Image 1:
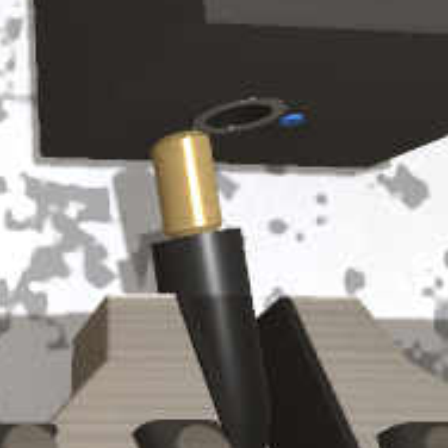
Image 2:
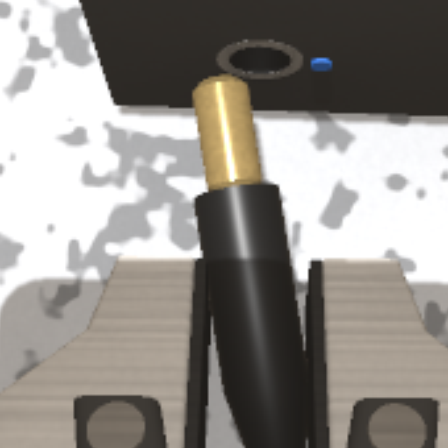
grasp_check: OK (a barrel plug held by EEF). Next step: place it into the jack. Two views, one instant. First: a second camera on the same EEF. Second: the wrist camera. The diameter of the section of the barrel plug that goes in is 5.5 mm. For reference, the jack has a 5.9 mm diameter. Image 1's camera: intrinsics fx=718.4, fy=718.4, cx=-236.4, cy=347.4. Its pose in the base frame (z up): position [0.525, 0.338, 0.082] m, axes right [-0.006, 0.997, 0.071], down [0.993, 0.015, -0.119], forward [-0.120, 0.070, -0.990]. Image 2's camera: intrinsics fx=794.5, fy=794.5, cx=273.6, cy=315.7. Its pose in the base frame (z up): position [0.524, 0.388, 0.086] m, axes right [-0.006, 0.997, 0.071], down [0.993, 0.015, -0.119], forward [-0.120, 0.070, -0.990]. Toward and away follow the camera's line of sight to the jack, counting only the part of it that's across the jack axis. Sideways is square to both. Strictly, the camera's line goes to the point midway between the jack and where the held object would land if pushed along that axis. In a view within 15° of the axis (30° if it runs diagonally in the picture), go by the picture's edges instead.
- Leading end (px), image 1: (178, 136)
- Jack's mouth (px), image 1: (238, 116)
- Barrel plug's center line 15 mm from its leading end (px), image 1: (200, 273)
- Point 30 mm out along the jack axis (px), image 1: (260, 408)
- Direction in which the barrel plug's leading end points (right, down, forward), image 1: [-0.15, -0.99, 0.01]
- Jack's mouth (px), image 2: (260, 60)
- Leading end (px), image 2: (218, 82)
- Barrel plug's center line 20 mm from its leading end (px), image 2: (250, 284)
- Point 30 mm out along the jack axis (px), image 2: (257, 383)
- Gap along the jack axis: 1 mm
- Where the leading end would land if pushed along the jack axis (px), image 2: (219, 77)
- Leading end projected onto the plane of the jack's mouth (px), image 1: (177, 131)
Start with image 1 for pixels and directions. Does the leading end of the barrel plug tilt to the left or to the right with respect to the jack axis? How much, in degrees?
4.3° left
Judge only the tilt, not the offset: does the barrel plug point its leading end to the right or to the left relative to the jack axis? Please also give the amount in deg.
4.3° left
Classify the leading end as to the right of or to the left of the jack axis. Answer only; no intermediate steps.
Left
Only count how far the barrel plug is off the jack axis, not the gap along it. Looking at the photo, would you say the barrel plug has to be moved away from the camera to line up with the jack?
No
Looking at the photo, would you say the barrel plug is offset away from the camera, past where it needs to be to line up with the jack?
Yes
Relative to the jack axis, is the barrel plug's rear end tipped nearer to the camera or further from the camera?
Further
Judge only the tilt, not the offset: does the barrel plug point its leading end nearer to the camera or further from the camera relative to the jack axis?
Nearer
